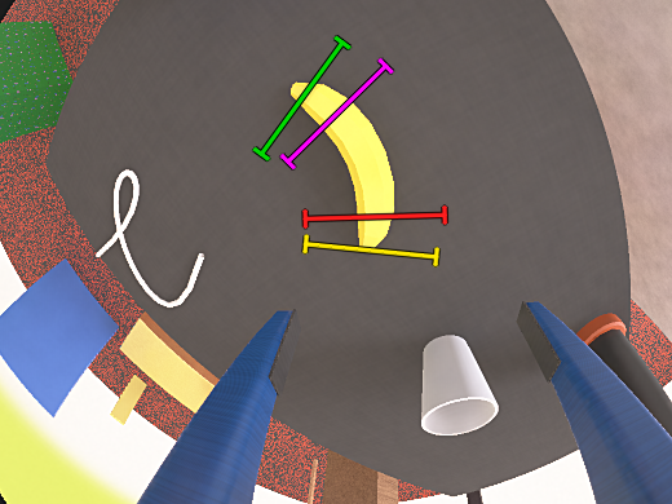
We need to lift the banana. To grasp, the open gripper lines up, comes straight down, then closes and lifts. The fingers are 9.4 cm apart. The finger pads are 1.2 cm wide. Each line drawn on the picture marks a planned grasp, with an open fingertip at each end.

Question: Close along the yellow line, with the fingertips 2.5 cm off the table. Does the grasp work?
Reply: No.
